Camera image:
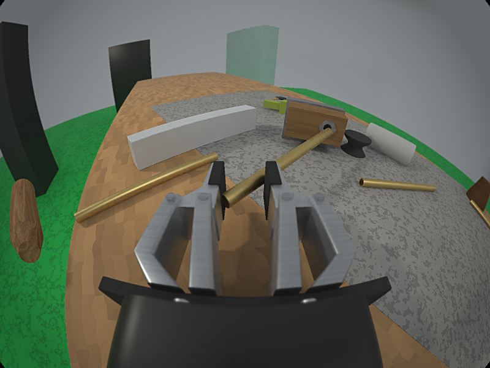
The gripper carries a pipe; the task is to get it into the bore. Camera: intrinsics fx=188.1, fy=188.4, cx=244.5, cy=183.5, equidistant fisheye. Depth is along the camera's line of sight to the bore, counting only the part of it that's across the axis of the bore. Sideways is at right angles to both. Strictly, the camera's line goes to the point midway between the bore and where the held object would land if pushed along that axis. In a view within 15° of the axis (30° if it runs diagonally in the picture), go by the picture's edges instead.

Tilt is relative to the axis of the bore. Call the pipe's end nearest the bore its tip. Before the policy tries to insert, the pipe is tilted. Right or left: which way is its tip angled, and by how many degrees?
Right, 26 degrees

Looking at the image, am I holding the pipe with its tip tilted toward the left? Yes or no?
No
